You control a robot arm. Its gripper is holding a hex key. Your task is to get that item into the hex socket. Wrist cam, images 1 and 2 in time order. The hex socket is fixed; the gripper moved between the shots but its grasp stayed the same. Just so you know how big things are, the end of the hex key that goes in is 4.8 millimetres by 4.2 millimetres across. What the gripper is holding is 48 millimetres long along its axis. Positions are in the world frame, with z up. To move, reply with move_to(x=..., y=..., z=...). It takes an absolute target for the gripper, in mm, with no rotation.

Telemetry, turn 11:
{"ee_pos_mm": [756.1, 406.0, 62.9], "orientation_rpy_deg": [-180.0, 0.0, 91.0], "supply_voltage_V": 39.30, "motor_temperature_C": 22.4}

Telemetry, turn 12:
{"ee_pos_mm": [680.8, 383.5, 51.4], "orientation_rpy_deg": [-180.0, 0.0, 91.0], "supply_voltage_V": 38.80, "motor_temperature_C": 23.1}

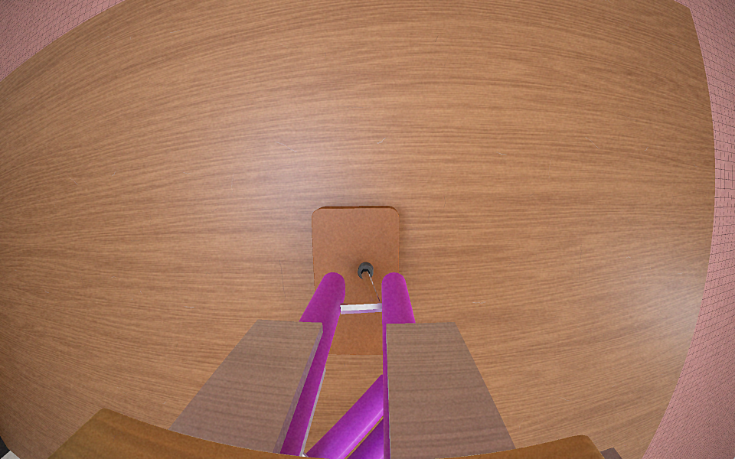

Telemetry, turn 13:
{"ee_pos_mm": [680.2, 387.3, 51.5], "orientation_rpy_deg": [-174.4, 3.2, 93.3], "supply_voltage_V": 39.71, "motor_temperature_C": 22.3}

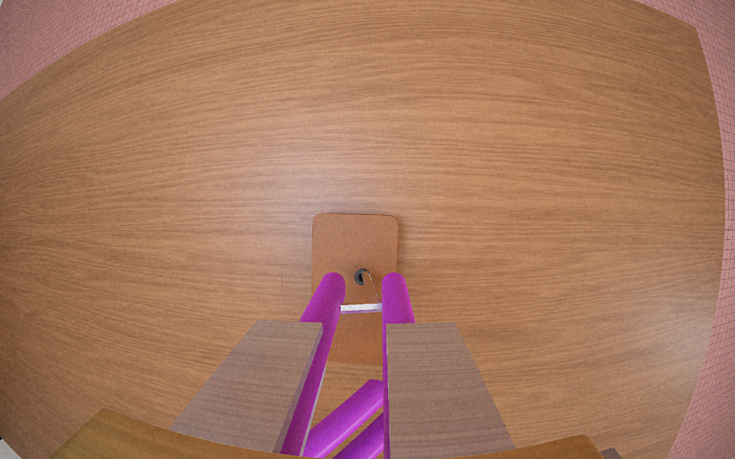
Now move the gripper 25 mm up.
move_to(x=680.2, y=387.3, z=76.5)
